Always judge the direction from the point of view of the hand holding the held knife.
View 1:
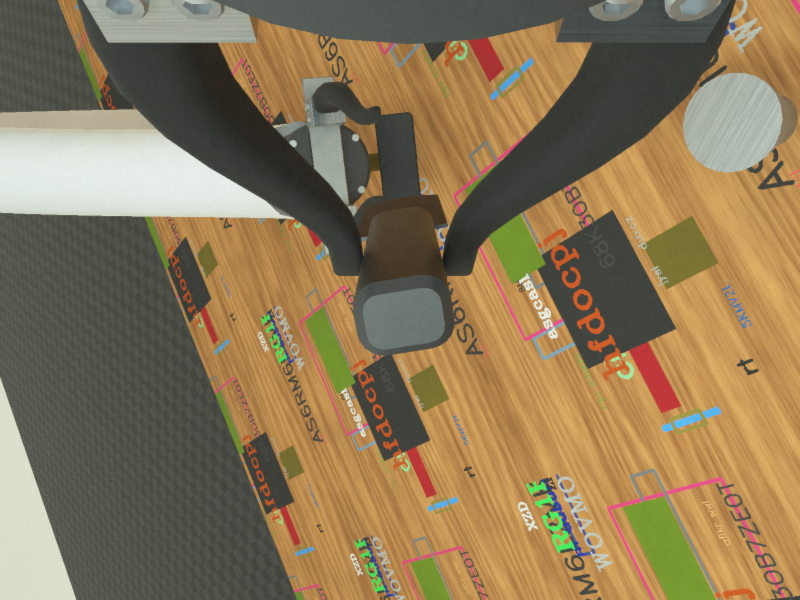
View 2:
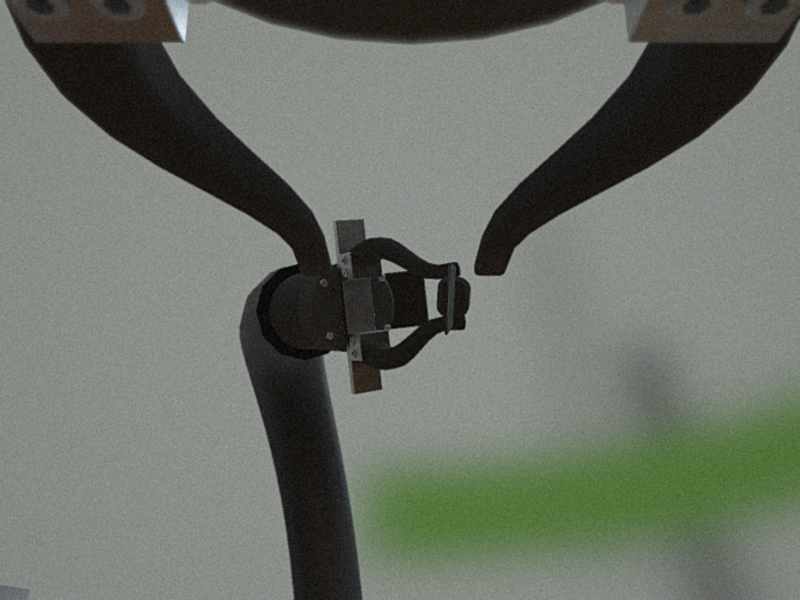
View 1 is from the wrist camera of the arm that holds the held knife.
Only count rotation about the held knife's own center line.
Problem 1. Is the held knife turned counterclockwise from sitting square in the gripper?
yes
